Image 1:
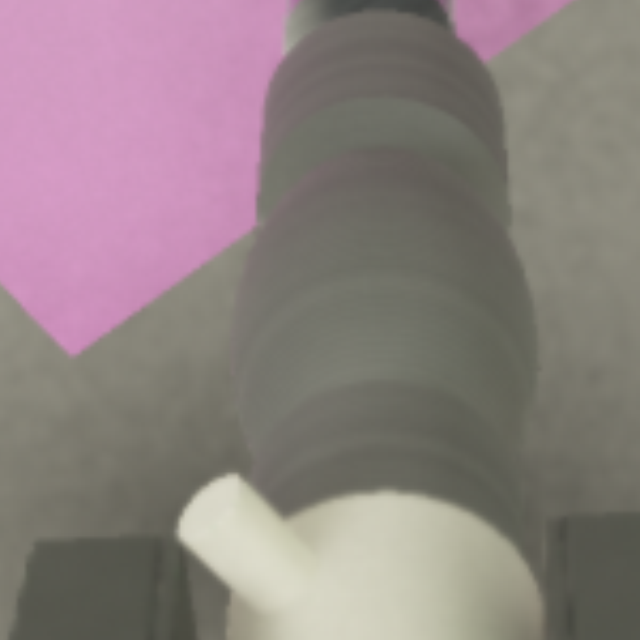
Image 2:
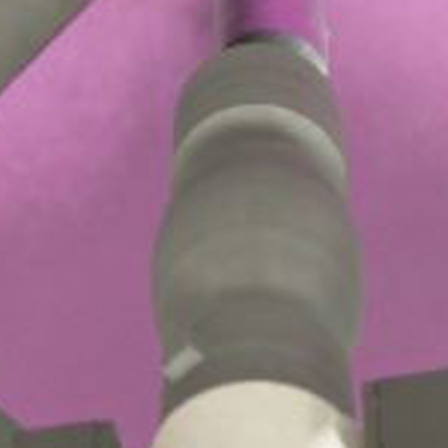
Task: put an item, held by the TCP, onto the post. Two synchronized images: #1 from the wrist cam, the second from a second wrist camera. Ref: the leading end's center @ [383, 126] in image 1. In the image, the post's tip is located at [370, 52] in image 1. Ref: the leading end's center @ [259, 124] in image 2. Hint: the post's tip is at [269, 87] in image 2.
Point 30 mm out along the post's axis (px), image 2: [270, 228]
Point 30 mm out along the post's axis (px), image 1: [369, 252]
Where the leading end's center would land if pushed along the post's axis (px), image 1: [383, 64]

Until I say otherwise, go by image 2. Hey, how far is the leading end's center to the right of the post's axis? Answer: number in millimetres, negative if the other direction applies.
-1.1

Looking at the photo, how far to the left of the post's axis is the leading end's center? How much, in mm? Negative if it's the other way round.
1.1

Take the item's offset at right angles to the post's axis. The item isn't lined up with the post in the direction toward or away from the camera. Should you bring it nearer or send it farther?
Farther

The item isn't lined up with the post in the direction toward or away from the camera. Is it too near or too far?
Too near
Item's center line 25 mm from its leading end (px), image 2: [258, 248]

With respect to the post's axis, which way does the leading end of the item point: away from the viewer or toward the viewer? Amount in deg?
0 degrees
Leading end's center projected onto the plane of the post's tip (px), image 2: [259, 80]

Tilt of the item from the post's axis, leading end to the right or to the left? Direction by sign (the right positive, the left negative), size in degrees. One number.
0
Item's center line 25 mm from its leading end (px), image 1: [384, 303]
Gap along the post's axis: 10.1 mm
